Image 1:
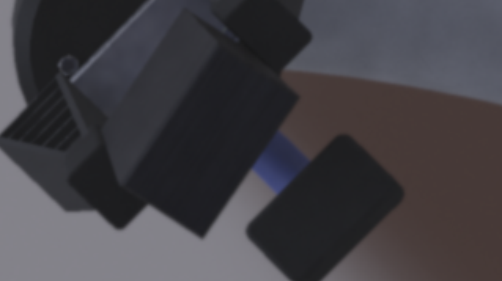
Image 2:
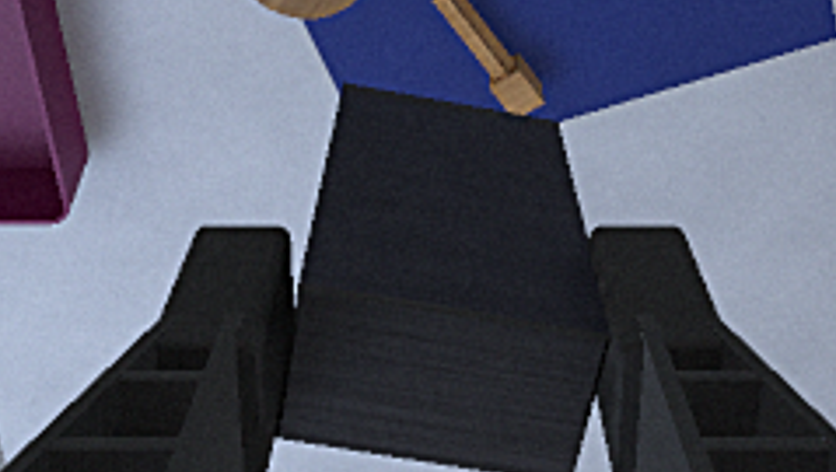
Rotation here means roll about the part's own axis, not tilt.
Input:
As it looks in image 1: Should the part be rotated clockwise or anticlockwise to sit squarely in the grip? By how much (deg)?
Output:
Clockwise, 11°
